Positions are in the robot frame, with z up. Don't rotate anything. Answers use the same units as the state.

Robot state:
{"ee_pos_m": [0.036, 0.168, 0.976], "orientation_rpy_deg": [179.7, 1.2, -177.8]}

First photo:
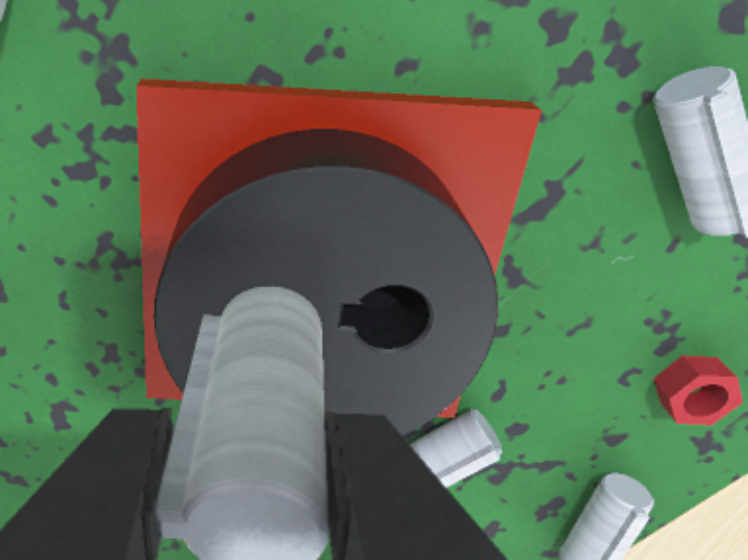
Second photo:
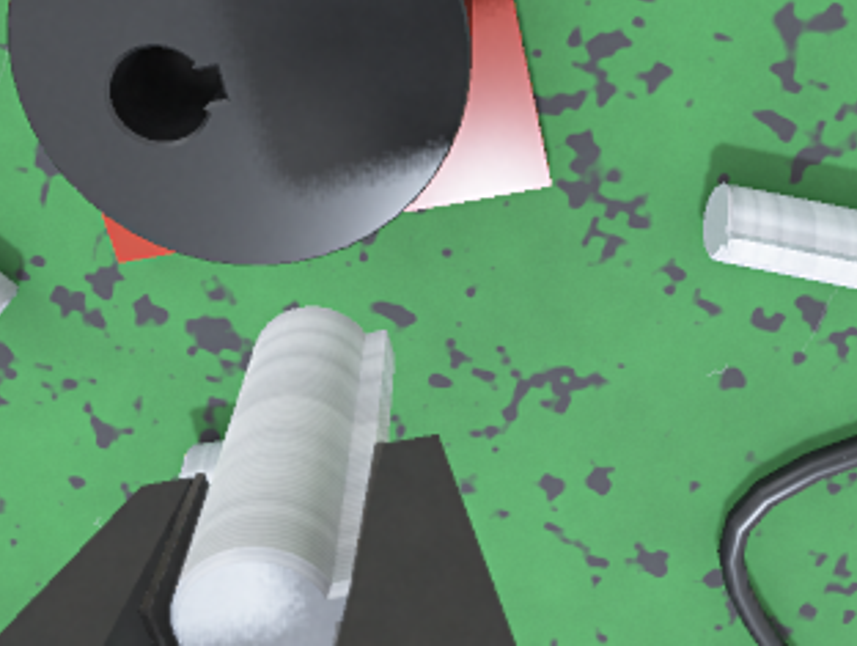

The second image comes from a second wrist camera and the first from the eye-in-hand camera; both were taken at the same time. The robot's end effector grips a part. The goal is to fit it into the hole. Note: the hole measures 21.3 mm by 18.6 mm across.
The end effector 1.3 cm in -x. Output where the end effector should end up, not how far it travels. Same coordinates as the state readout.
[0.023, 0.168, 0.976]
